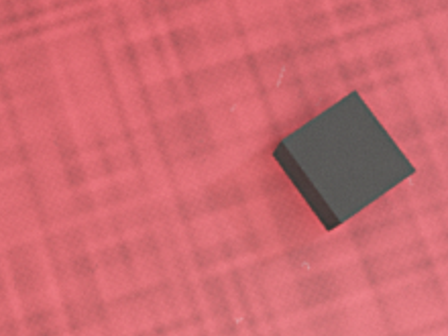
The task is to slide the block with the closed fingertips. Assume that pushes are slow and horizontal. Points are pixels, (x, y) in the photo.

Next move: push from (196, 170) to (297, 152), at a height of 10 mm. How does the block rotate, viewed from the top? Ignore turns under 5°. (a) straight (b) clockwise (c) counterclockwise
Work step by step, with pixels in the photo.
In the photo, it goes mostly right.
The center of mass is at (341, 162).
The push's line passes above the center of mass.
Pushing right, above the center of mass, turns it clockwise.
Answer: b
